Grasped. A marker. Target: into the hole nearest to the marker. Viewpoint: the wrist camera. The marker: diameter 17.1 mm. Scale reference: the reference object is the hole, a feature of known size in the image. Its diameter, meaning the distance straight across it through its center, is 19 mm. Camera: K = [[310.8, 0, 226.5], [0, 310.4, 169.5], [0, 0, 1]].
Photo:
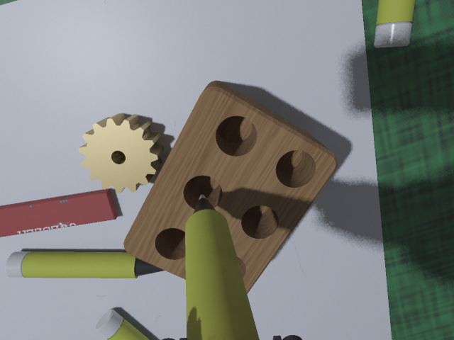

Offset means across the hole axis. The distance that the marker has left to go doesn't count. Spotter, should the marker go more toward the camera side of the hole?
Yes
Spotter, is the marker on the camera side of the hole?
No
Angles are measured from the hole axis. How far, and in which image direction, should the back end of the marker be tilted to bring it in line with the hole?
7.1° to the left
